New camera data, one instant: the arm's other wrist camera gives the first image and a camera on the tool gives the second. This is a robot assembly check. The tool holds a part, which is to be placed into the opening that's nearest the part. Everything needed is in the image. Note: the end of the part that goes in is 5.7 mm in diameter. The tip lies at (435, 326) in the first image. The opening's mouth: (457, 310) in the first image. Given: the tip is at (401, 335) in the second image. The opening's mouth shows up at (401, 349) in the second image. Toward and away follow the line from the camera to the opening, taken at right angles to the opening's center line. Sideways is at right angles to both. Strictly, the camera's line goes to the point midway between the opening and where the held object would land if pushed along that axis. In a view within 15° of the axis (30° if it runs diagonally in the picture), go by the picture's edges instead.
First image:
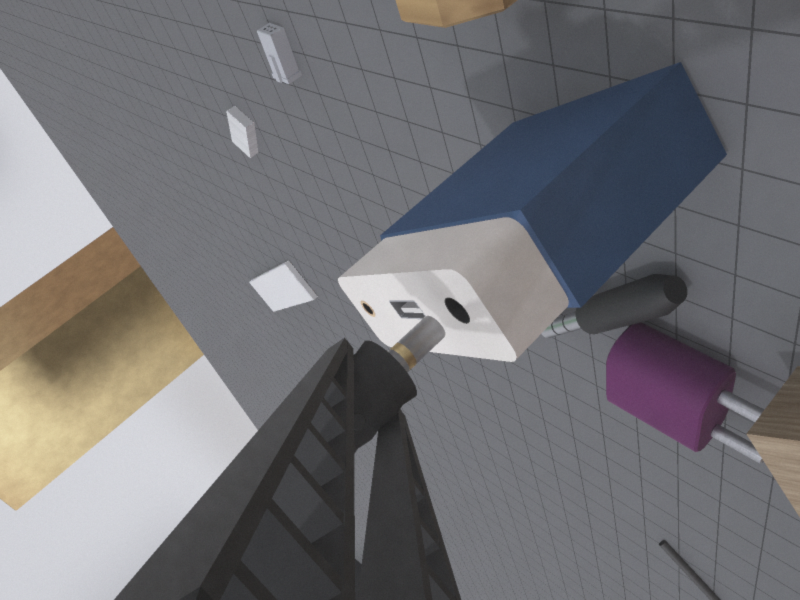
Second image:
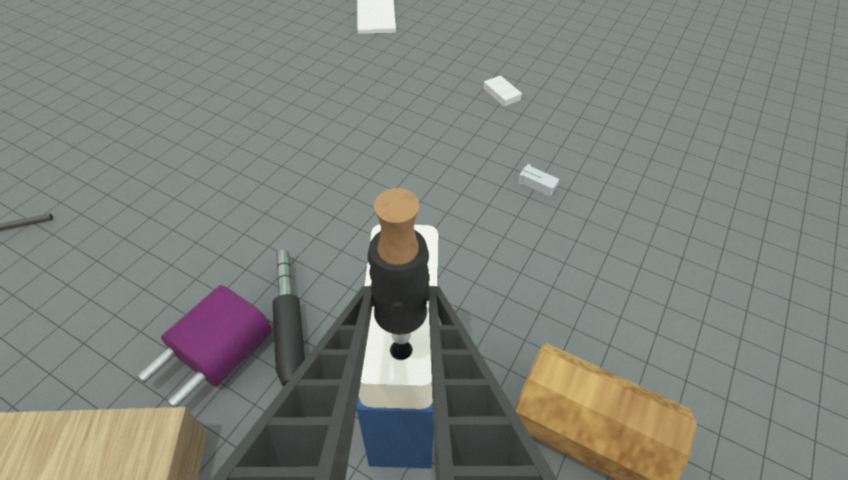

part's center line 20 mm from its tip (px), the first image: (365, 392)
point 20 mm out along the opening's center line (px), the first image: (388, 376)
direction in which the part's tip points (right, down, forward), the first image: [0.69, -0.63, 0.35]
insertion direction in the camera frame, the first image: [0.69, -0.63, 0.35]
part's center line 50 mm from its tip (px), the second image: (397, 219)
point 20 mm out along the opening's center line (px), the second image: (399, 313)
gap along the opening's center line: 5.0 mm
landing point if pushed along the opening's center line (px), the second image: (401, 344)
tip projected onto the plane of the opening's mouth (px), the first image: (452, 310)
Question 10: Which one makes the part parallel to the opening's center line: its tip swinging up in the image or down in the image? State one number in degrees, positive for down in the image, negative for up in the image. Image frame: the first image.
0
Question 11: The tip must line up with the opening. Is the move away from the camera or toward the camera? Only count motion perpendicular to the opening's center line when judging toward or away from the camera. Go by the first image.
toward
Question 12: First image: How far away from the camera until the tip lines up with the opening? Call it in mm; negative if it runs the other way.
-1.8
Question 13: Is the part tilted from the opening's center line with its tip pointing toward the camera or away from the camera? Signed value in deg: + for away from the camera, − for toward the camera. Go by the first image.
0
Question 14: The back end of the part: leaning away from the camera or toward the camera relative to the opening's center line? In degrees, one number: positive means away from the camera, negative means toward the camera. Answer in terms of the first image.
0
